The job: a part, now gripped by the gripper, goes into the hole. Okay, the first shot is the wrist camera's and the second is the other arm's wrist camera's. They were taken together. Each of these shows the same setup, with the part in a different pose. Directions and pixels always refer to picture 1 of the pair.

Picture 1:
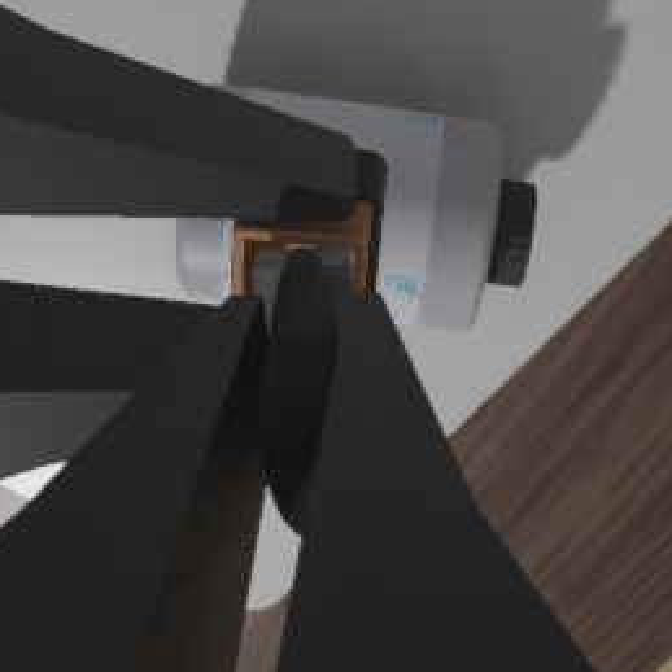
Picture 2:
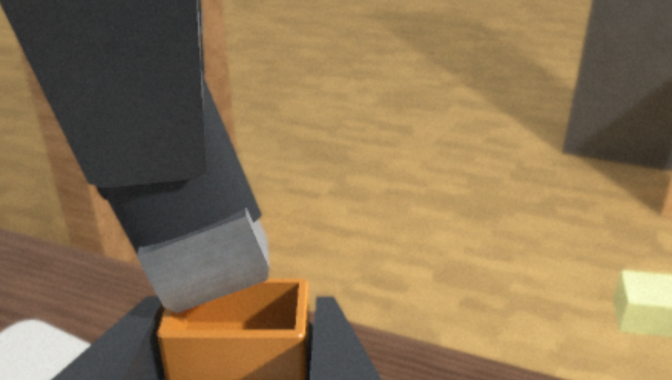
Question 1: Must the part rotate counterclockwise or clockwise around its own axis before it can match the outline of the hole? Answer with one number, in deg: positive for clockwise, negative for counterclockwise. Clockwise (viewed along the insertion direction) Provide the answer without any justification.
8
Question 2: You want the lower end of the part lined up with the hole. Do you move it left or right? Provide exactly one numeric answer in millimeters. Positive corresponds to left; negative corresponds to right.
1.8
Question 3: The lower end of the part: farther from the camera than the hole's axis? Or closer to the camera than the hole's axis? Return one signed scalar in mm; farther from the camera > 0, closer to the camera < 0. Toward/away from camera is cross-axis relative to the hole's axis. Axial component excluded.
-2.6
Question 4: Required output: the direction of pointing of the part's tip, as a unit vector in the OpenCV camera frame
[-0.07, -0.32, 0.95]
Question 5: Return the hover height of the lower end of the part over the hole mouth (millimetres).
3.4 mm

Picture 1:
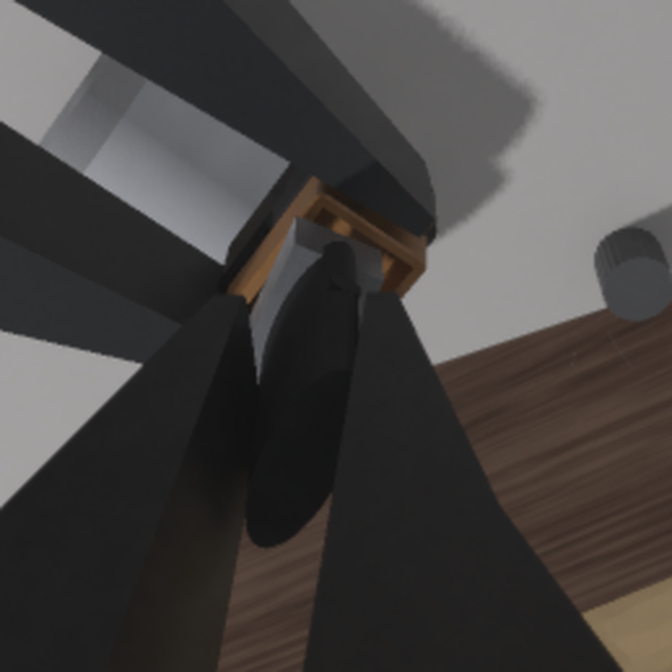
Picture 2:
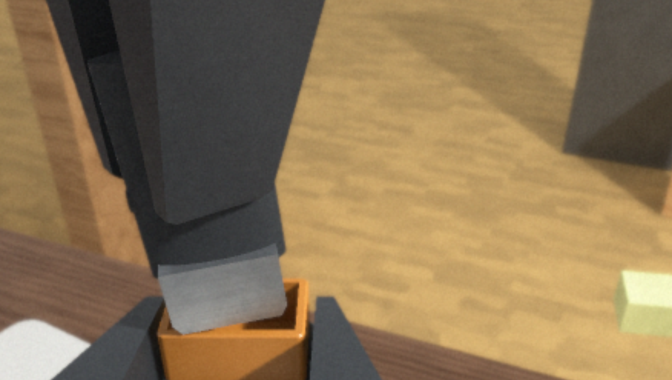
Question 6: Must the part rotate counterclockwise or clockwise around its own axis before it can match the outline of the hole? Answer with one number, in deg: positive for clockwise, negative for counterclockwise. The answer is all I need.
11
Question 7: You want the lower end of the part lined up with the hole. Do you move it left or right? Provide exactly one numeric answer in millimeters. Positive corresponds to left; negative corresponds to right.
-1.8
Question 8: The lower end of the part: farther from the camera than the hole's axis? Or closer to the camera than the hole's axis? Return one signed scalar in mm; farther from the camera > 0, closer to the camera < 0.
-1.6
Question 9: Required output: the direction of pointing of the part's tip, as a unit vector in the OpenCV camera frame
[-0.07, -0.45, 0.89]
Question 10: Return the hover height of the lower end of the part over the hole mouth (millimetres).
1.1 mm

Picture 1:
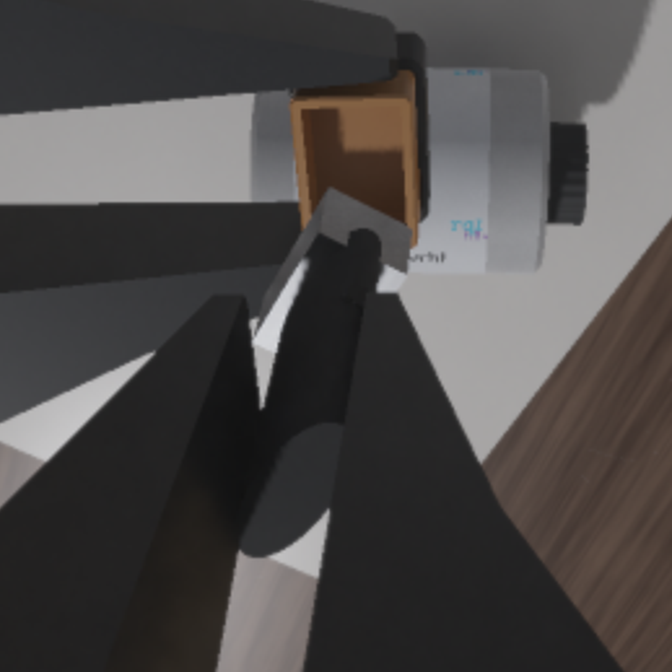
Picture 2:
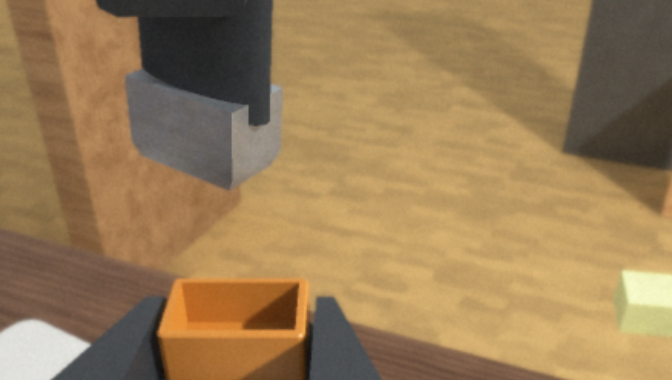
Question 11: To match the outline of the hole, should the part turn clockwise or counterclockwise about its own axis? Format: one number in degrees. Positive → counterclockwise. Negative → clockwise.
31
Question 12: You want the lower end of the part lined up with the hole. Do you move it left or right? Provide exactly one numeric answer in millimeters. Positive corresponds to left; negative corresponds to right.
-0.6
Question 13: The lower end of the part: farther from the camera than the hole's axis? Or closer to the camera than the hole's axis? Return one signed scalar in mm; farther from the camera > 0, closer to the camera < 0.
-2.1
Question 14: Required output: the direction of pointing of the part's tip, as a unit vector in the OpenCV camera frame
[0.06, -0.63, 0.77]
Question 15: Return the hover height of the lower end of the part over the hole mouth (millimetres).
27.9 mm

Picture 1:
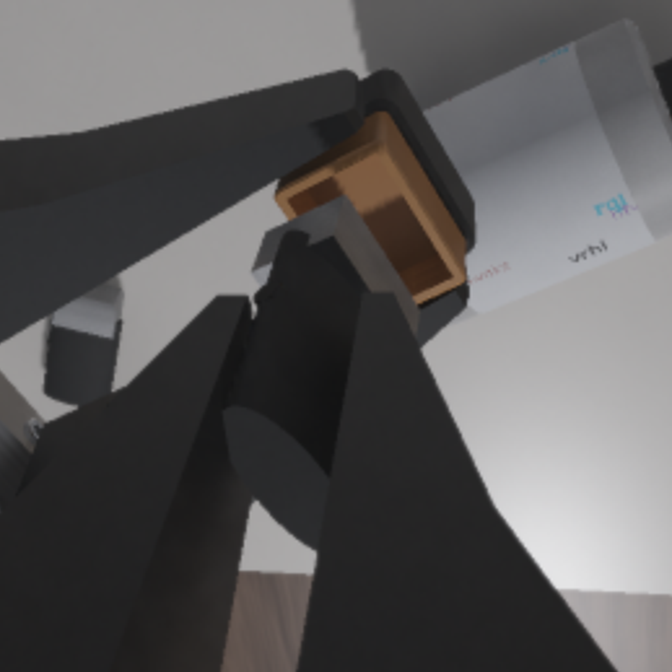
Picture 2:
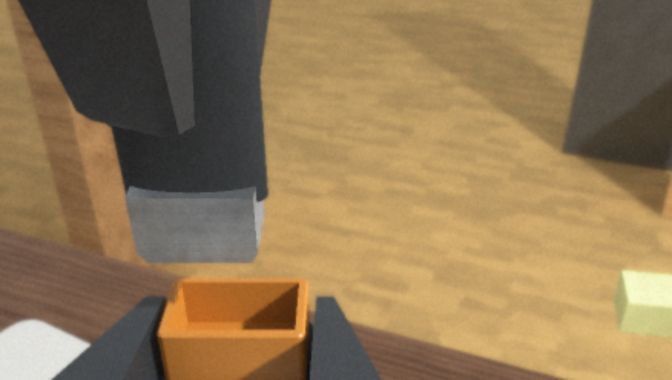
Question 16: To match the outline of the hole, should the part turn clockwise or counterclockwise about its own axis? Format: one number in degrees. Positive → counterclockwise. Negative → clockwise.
0
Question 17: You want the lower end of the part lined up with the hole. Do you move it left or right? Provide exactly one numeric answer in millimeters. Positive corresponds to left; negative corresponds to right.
-2.9
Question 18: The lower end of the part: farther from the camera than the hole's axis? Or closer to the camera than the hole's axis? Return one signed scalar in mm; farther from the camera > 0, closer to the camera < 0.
-3.0
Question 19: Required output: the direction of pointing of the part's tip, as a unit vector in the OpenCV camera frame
[0.08, -0.59, 0.81]
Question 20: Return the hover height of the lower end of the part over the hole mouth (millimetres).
12.9 mm
